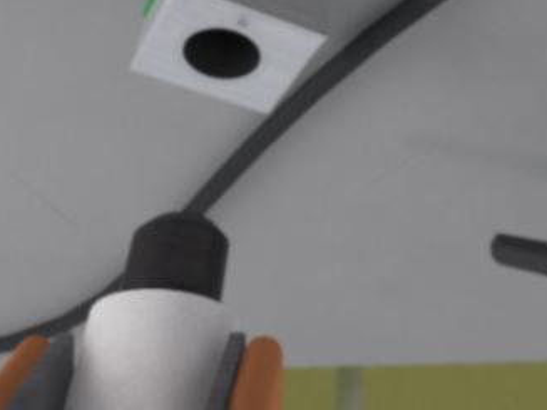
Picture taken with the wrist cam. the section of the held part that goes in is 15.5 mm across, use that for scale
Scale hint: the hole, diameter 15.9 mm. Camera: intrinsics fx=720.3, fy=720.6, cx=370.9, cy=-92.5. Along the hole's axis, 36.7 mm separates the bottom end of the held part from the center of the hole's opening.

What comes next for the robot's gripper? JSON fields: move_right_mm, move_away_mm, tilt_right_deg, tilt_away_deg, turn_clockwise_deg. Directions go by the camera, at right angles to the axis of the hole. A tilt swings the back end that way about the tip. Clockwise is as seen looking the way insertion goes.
{"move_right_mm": 0.1, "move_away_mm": -0.1, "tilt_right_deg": -1, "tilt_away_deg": -2, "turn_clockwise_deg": 0}

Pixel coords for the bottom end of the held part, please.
(184,227)

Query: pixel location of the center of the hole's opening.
(221,54)

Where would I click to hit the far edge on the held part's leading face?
(181,242)

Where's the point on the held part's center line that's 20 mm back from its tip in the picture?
(156,365)

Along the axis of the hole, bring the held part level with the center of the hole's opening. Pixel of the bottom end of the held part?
(221,54)
